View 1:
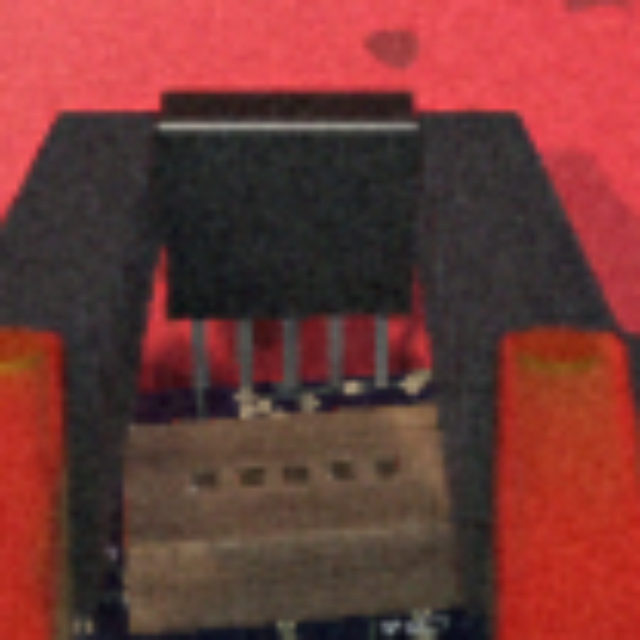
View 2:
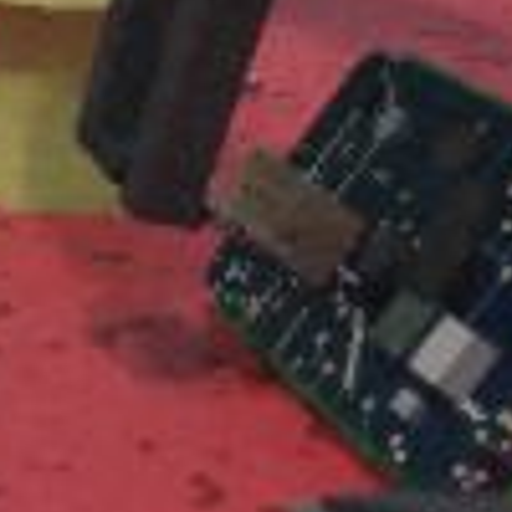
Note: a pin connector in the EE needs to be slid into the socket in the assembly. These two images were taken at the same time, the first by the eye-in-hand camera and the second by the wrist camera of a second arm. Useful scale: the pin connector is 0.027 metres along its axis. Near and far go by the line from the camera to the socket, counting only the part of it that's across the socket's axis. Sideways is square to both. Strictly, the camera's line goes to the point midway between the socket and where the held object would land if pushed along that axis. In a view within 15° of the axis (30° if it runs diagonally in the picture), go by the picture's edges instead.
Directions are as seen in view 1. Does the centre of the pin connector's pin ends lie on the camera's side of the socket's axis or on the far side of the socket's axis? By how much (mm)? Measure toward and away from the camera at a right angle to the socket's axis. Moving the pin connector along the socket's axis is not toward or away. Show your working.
View 1: leading end at (291, 383), socket at (295, 472)
View 2: leading end at (228, 223), socket at (265, 198)
Let g be the gap along the axis, d the offset away from view 1's camera, and s the offset to the right in view 1
s ≈ -0.3 mm
In view 1 it looks 6.7 mm out along the axis: 0.66 g + 0.76 d = 6.7
In view 2 it looks 6.5 mm across the axis (down is positive): 0.99 d - 0.1 s = 6.5
Solving: g = 2.6 mm, d = 6.5 mm
=> Far side, 6.5 mm

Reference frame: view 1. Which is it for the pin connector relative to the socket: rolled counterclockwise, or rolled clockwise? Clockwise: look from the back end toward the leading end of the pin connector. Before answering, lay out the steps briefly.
Across its leading end, its midline runs from (194, 383) to (387, 383)
Matched to the socket, that would run from (194, 390) to (386, 376)
So it's rolled about 6° clockwise
=> Clockwise
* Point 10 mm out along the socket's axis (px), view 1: (294, 380)
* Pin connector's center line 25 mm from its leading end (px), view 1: (287, 128)
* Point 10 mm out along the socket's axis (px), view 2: (221, 167)
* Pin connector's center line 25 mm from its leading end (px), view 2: (108, 150)
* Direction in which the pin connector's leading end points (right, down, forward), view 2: [0.81, 0.37, 0.46]
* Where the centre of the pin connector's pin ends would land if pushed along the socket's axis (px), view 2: (240, 232)
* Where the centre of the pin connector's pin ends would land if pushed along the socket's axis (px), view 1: (291, 407)
